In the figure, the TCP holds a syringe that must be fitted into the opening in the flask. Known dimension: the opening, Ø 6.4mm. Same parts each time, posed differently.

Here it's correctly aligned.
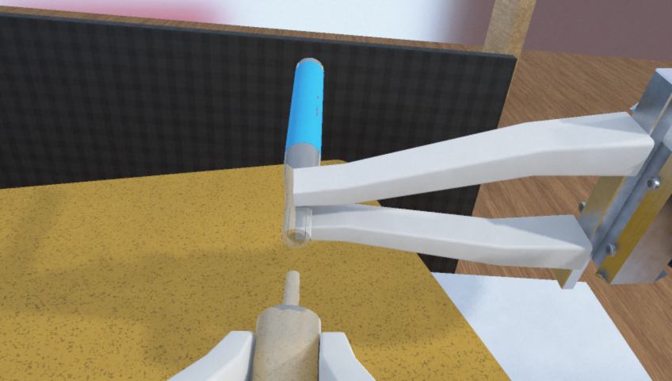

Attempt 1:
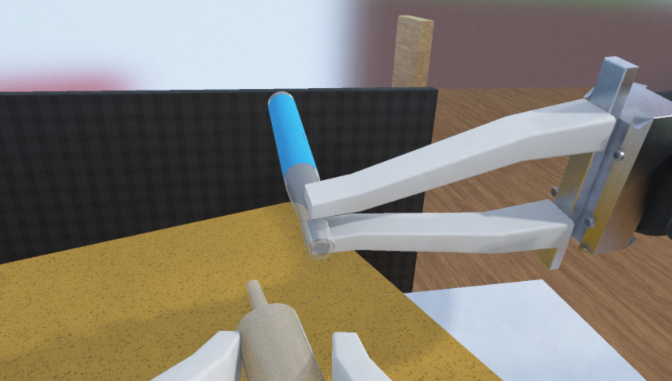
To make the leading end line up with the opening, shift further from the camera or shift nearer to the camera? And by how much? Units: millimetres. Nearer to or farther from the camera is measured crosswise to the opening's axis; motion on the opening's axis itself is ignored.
2.4 mm further

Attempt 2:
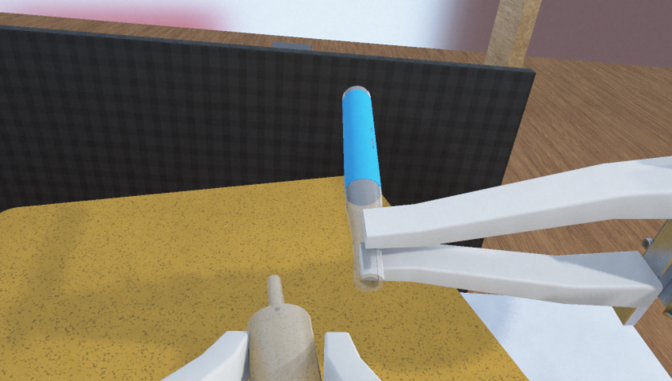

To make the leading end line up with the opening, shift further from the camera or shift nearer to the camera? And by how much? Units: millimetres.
5.6 mm further

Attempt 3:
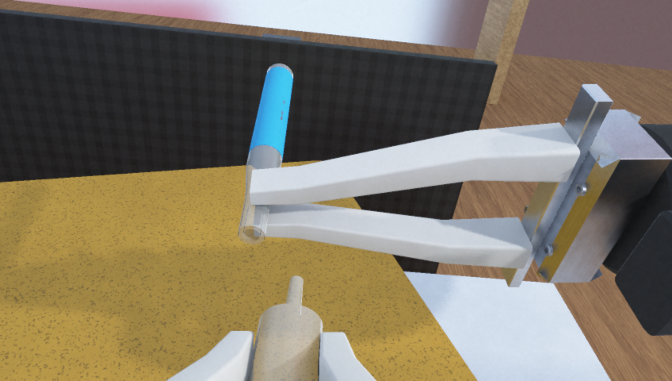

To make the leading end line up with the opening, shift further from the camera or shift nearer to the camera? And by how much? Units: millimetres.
7.7 mm further
